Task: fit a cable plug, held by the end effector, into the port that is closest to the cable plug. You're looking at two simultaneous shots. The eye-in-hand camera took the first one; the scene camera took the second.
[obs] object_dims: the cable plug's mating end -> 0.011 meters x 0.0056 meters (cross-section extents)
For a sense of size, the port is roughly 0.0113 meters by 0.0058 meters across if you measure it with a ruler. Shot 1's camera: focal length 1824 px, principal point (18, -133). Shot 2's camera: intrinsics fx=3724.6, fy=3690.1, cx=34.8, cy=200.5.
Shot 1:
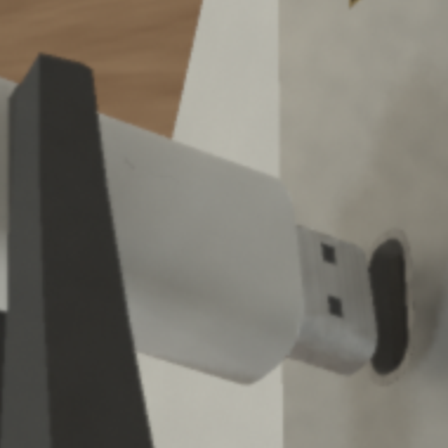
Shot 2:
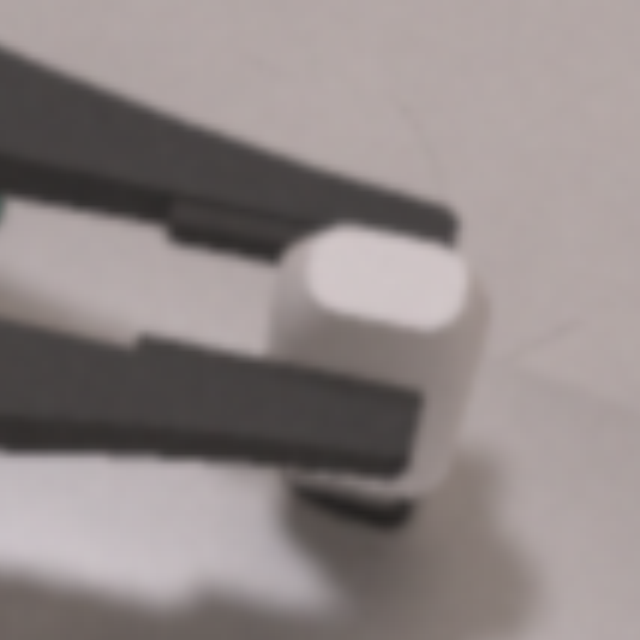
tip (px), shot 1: (353, 310)
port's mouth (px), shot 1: (387, 306)
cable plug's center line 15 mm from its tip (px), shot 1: (199, 258)
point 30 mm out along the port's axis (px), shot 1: (55, 228)
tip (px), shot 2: (347, 466)
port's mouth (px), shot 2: (354, 488)
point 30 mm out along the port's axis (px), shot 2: (381, 330)
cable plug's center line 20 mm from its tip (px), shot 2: (364, 387)
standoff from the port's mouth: 3.2 mm
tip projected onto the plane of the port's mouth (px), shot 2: (345, 482)
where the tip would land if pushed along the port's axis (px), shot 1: (387, 318)

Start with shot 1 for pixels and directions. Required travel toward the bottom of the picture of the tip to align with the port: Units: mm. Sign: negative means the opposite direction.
-1.0

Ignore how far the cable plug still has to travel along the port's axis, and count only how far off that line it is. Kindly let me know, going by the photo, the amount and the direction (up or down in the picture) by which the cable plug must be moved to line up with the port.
Up, 1.0 mm

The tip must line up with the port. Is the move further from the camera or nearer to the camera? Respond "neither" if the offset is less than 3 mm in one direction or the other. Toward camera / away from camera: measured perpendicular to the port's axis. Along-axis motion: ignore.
neither

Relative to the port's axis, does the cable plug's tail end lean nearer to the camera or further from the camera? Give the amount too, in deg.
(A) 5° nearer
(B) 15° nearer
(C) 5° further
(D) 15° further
A

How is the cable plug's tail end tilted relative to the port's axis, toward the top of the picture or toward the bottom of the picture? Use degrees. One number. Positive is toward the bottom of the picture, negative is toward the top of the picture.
-5

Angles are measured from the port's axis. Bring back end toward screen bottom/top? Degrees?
Toward screen bottom, 5°

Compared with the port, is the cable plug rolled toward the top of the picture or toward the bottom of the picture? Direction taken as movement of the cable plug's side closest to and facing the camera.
up

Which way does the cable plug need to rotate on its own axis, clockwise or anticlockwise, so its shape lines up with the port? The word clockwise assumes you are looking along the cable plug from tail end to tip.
clockwise

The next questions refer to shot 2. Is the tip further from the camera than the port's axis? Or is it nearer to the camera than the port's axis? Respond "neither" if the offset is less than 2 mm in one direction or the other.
neither

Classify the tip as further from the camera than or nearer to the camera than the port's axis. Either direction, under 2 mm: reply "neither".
neither
